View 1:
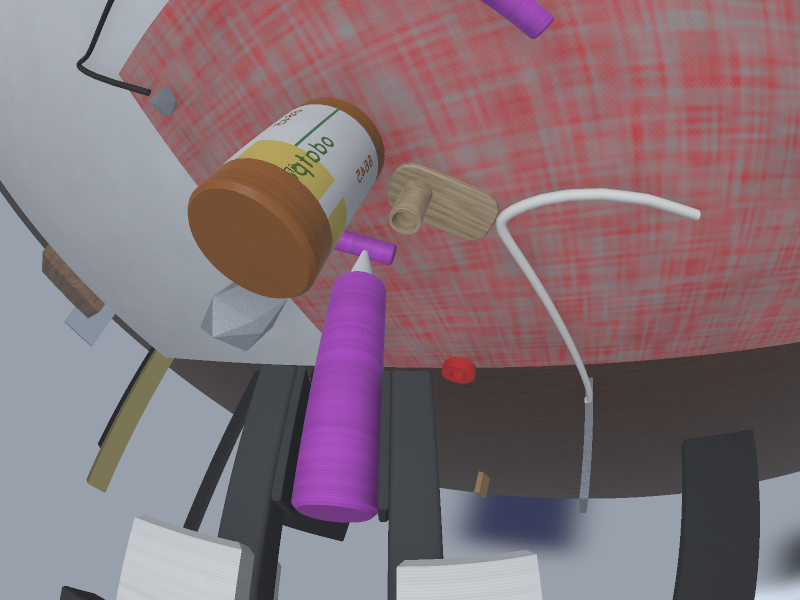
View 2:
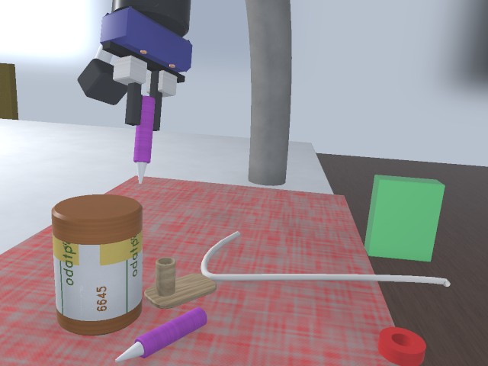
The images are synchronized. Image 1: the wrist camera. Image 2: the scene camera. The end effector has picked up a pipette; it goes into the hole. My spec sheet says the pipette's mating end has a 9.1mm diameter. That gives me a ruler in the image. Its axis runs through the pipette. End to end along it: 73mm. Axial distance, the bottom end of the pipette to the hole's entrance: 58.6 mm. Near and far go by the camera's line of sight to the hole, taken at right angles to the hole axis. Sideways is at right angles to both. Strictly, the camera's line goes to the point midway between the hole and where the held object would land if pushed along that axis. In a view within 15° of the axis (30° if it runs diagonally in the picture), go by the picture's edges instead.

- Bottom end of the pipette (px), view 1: x=364, y=252
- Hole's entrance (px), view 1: x=404, y=222
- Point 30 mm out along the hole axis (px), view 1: x=385, y=264
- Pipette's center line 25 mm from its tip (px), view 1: x=356, y=309
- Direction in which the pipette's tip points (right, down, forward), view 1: [0.00, -0.66, 0.75]
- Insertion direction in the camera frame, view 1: [0.27, -0.75, 0.60]
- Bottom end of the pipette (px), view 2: x=140, y=183
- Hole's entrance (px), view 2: x=165, y=261
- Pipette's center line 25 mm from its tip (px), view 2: x=142, y=154
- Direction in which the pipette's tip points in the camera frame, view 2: [-0.06, 1.00, -0.08]
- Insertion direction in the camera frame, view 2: [-0.07, 0.97, 0.25]
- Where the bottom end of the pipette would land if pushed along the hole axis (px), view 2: x=139, y=248
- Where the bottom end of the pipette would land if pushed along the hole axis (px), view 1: x=412, y=162

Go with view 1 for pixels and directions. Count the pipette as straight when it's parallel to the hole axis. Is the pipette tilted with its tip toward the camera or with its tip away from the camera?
It's tilted 15° with its tip away from the camera.

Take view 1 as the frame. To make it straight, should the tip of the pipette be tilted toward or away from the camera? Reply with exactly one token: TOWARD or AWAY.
TOWARD

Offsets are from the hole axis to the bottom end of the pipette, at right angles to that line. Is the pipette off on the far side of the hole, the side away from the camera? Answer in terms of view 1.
No

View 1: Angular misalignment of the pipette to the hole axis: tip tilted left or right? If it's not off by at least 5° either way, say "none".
Left

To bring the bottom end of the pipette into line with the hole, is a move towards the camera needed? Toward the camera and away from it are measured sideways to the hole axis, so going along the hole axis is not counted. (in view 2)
Yes

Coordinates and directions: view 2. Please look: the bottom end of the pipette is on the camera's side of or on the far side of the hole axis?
Far side

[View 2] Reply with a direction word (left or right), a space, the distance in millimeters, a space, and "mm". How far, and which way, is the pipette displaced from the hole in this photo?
left 21.6 mm

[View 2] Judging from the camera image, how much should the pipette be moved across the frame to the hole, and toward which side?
21.6 mm toward the right
